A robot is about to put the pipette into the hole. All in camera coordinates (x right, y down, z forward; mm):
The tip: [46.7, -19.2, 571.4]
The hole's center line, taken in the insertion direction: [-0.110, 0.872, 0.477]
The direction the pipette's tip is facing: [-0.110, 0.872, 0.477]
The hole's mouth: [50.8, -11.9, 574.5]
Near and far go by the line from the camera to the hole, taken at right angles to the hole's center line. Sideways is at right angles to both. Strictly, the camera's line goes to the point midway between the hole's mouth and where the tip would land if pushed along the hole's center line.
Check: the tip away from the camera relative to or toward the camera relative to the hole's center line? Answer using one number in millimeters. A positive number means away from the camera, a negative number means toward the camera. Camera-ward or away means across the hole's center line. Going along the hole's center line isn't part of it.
0.0
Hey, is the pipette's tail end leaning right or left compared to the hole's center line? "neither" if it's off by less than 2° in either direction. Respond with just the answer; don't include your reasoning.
neither
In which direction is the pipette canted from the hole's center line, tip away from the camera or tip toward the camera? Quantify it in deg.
0°
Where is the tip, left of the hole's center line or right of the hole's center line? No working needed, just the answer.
Left
